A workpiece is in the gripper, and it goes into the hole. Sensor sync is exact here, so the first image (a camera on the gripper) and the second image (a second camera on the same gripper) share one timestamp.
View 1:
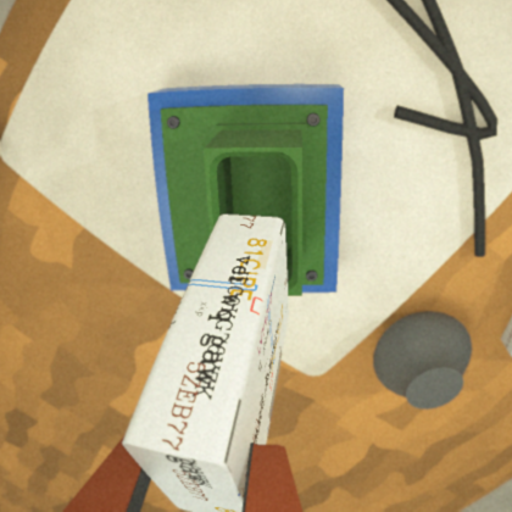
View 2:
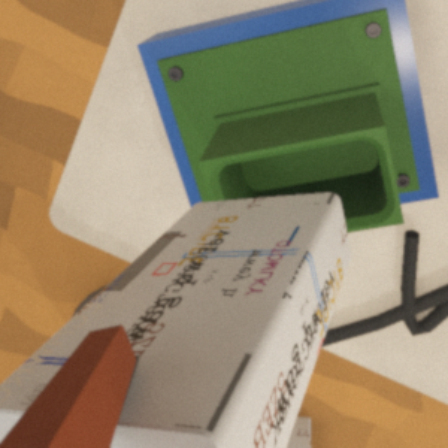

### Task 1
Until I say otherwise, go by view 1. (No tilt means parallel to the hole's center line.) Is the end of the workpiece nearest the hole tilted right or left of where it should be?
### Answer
right
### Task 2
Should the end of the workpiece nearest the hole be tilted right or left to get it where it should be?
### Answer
left
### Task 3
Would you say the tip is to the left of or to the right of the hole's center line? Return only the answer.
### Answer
Right
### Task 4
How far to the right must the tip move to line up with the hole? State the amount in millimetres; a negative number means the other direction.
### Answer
-3
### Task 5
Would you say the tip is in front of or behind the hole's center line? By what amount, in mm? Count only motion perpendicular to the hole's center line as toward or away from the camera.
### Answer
8 mm behind
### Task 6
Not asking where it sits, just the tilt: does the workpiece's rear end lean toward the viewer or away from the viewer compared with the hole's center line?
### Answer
Away
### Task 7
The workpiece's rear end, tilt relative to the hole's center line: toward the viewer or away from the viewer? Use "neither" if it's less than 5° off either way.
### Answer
Away
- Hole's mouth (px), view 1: (255, 227)
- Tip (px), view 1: (256, 271)
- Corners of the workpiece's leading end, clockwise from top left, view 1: (217, 213), (284, 217), (289, 319), (234, 314)
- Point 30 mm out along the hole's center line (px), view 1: (244, 273)
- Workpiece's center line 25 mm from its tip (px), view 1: (238, 334)
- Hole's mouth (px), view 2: (301, 192)
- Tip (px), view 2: (269, 231)
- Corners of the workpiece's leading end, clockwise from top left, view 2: (191, 202), (339, 191), (353, 261), (208, 265)
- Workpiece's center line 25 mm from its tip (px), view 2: (230, 287)
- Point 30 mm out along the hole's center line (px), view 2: (295, 257)
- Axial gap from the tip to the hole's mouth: 15 mm
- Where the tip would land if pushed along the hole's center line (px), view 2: (274, 201)
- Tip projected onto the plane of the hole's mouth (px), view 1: (260, 250)
